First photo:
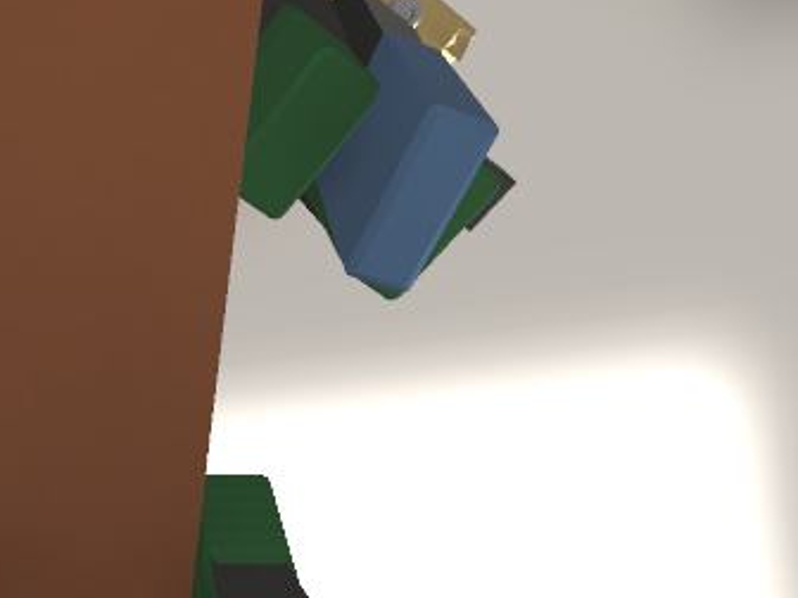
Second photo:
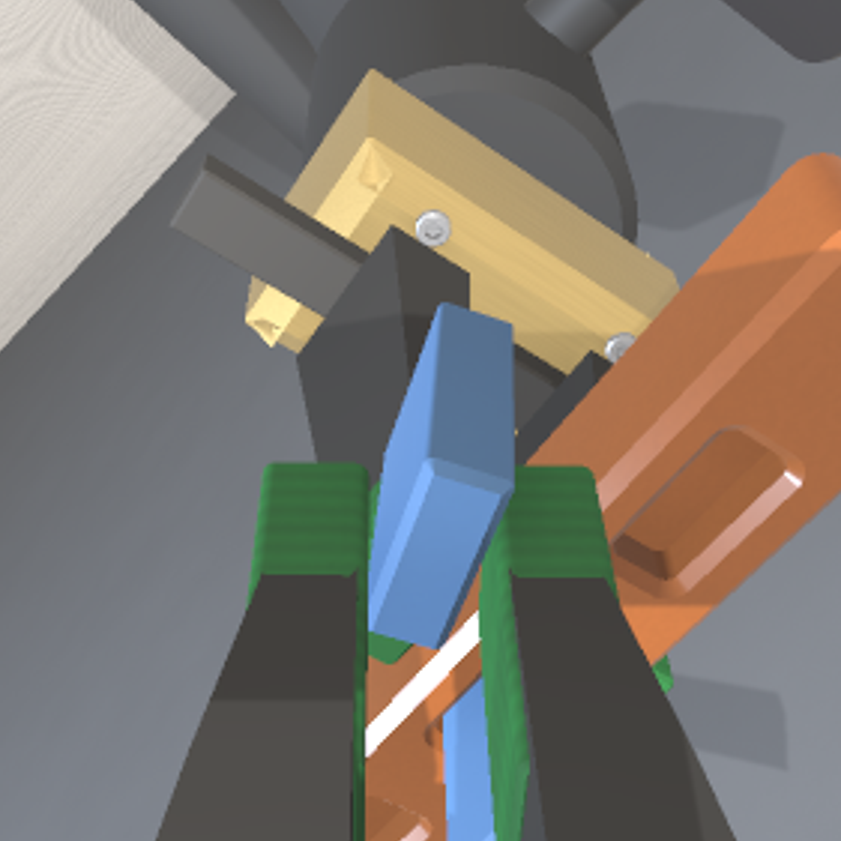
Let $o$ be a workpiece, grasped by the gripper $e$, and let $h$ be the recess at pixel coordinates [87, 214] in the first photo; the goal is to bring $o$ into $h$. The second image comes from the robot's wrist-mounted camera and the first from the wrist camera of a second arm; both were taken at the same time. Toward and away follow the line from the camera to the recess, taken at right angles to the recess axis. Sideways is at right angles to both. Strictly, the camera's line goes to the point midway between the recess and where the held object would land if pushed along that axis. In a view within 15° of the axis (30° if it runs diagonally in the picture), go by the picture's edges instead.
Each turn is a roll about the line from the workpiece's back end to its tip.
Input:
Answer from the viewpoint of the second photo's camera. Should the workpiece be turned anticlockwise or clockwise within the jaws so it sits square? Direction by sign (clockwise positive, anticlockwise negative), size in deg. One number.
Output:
-16
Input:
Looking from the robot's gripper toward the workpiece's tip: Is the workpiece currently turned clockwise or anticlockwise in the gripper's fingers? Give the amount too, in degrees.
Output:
Clockwise, 16 degrees
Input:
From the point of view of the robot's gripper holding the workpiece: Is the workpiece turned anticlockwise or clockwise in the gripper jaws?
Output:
Clockwise
